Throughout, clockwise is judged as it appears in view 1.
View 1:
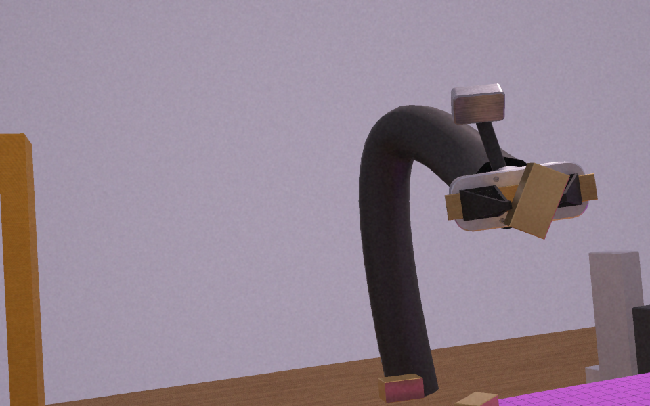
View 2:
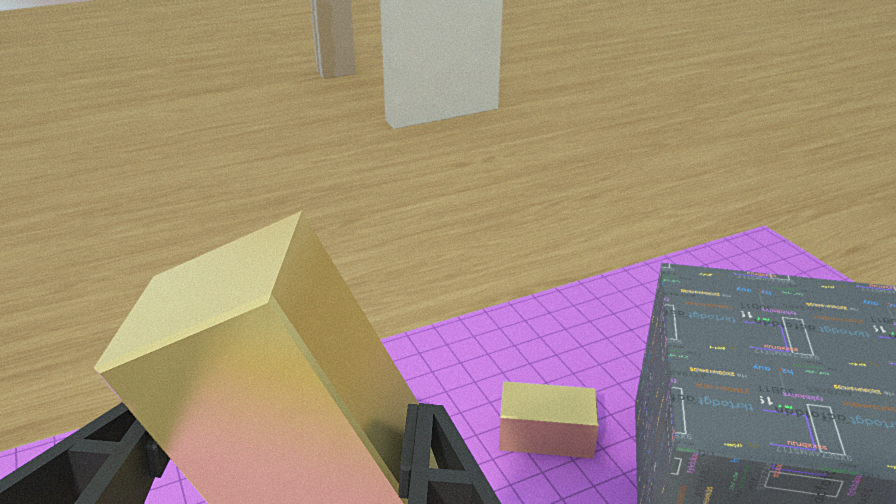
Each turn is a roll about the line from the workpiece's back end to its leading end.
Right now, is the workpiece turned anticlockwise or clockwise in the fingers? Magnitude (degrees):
29° clockwise
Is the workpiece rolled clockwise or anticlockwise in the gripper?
Clockwise
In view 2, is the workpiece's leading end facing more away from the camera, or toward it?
Away
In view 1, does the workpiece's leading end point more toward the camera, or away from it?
Toward
